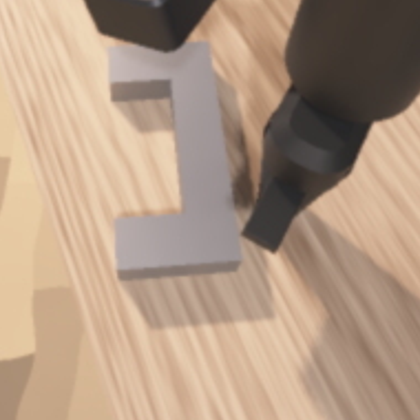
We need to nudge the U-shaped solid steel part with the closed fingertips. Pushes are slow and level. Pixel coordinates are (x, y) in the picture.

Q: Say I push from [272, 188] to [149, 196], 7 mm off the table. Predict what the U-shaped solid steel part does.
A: It slides, and turns clockwise by about 35° (seen from above).
